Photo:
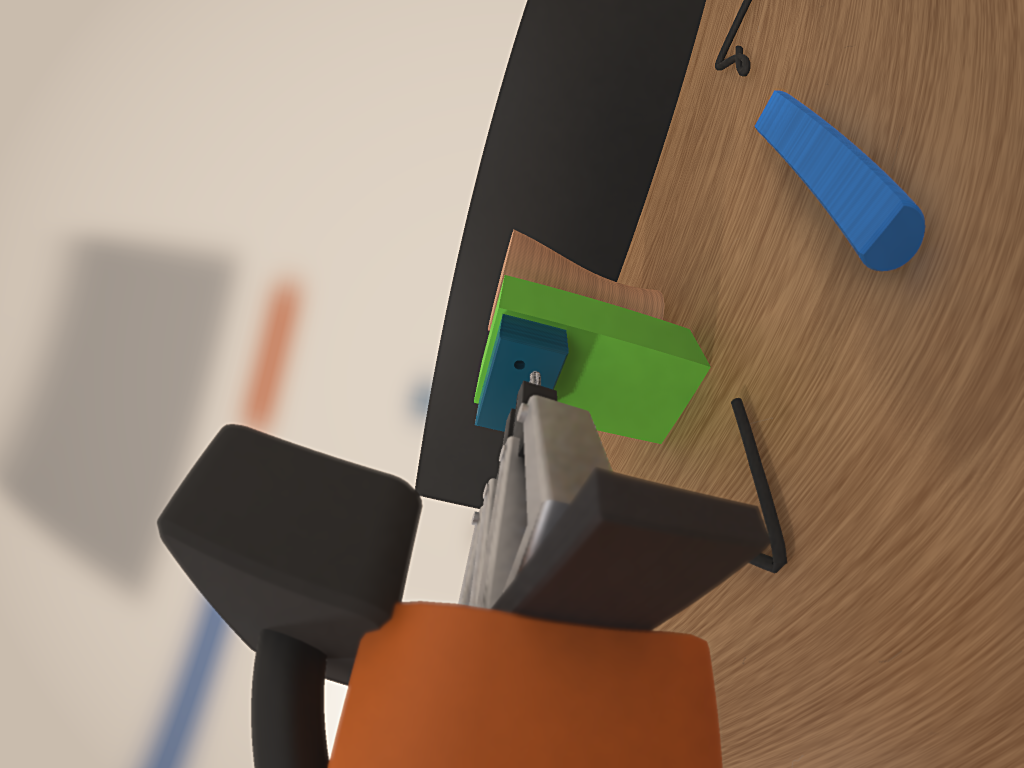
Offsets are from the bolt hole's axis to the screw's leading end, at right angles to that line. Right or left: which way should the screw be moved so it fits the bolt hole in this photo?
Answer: left
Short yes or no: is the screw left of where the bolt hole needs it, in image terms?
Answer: No
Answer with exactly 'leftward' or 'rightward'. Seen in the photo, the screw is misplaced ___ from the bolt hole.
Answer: rightward
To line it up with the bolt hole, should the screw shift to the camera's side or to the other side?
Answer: the other side
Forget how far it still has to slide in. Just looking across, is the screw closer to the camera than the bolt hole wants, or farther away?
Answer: closer
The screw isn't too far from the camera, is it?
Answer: No, it isn't.
